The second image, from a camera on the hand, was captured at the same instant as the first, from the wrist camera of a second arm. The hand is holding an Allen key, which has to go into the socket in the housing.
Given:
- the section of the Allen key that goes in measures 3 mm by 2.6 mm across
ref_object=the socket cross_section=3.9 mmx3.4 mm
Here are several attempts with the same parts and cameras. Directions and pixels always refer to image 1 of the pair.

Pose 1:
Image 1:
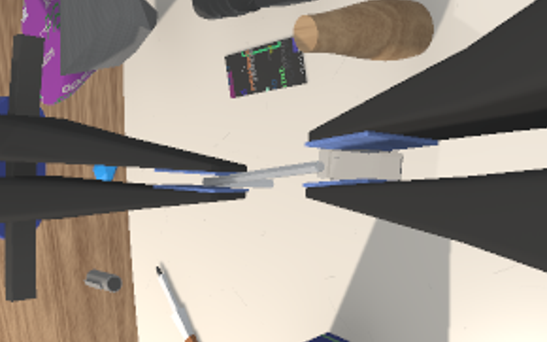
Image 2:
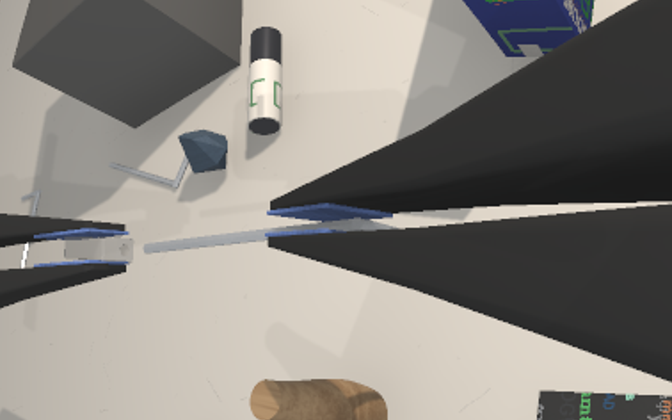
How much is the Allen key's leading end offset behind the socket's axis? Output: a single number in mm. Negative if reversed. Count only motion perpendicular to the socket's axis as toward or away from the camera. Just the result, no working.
1.1

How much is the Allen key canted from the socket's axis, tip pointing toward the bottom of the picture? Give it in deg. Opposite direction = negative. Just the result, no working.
-6

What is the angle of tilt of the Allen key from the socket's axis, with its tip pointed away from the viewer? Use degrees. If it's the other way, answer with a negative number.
4
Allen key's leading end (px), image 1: (320, 166)
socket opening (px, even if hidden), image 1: (331, 164)
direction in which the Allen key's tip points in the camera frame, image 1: [0.60, -0.01, -0.80]
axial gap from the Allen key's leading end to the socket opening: 7.5 mm

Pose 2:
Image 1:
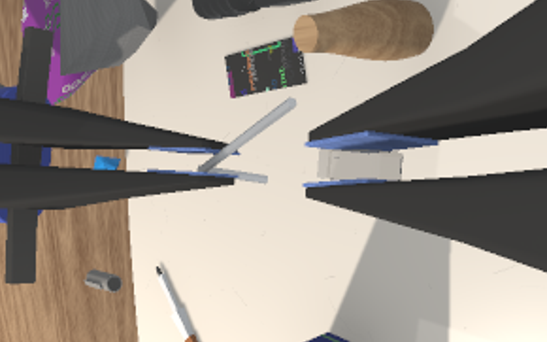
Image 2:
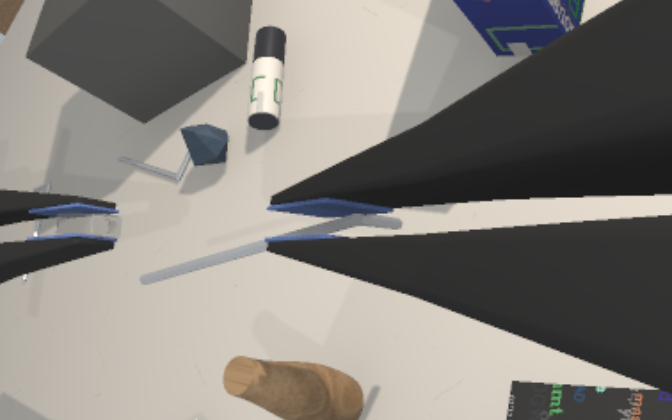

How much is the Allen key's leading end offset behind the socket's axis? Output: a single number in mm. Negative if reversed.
-1.1

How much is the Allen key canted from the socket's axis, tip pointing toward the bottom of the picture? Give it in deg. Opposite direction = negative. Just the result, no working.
-17

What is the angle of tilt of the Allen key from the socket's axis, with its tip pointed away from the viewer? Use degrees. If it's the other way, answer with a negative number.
2
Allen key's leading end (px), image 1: (292, 102)
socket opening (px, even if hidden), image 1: (331, 164)
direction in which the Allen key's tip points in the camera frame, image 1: [0.54, -0.19, -0.82]
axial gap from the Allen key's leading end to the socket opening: 17.9 mm

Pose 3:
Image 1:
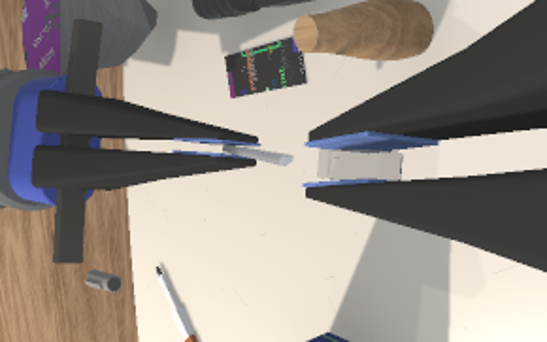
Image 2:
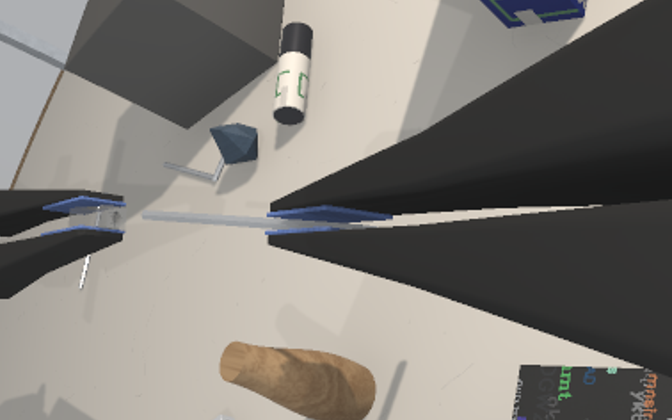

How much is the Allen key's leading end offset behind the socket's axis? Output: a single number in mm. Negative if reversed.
-3.1

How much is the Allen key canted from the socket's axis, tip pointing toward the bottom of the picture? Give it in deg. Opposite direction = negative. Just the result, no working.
3

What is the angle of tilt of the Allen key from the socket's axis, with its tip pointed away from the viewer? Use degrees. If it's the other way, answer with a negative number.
-9
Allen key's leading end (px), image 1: (284, 160)
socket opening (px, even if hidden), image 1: (331, 164)
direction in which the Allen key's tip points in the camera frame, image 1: [0.41, 0.14, -0.90]
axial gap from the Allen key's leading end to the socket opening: 18.7 mm

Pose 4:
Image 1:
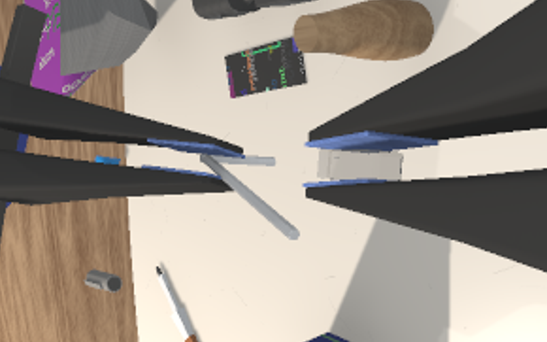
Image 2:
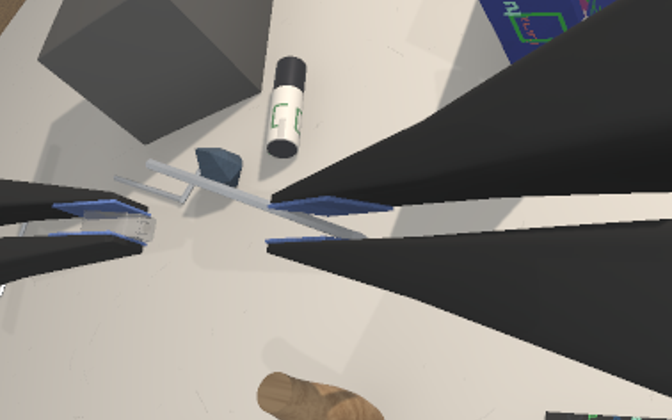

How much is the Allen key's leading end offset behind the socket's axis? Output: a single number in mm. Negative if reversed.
-5.8

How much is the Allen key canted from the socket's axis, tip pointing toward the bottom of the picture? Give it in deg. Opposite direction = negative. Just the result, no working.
14
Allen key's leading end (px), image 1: (294, 235)
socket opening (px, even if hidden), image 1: (331, 164)
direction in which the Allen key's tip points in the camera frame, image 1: [0.50, 0.33, -0.80]
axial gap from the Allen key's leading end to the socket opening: 1.7 mm

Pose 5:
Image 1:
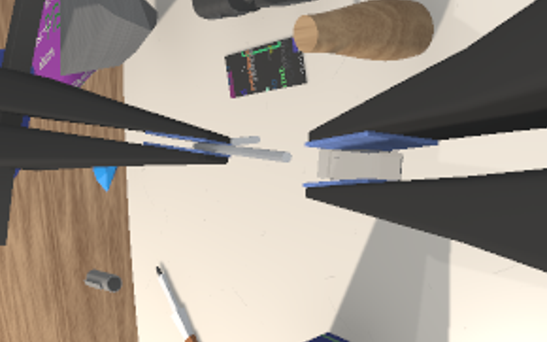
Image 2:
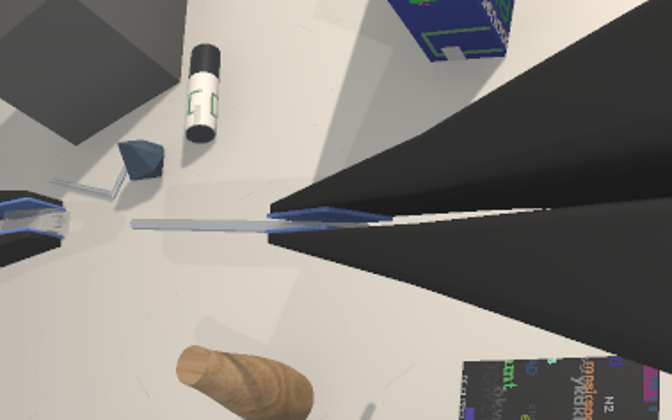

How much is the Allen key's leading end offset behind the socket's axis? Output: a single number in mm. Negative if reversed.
1.5

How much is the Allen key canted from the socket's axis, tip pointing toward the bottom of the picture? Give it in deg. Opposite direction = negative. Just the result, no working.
2

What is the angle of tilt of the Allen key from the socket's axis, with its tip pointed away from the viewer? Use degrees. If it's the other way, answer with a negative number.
2
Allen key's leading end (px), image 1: (287, 157)
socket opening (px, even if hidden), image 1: (331, 164)
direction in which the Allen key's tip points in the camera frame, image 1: [0.57, 0.13, -0.81]
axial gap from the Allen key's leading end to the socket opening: 26.7 mm
